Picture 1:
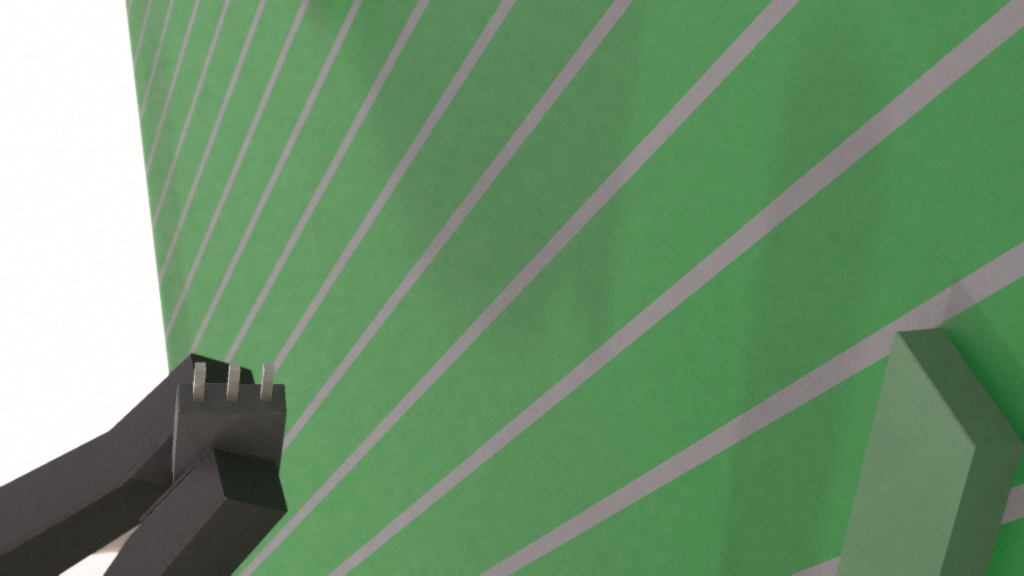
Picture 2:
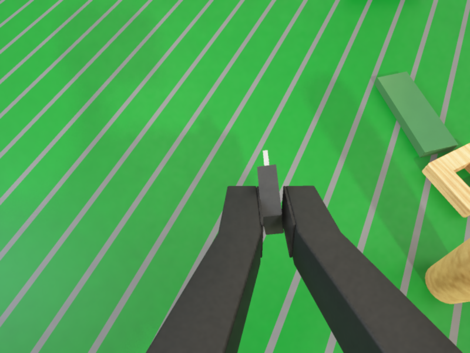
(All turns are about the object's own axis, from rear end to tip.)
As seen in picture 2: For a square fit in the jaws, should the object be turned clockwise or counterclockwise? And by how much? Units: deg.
Clockwise, 9°
